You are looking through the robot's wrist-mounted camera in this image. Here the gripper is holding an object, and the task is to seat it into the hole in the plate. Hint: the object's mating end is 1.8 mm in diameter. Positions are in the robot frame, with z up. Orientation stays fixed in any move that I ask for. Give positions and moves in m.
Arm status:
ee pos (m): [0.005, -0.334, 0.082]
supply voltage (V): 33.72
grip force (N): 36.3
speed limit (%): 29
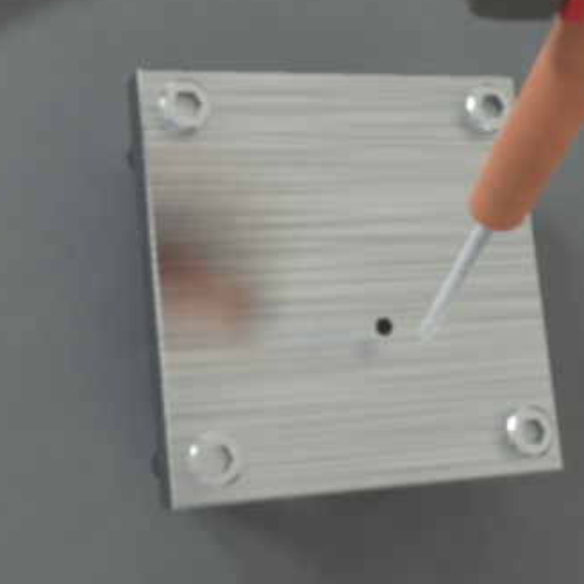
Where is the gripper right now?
[0.005, -0.334, 0.082]

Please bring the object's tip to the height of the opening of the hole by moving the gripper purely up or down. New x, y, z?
[0.005, -0.334, 0.075]
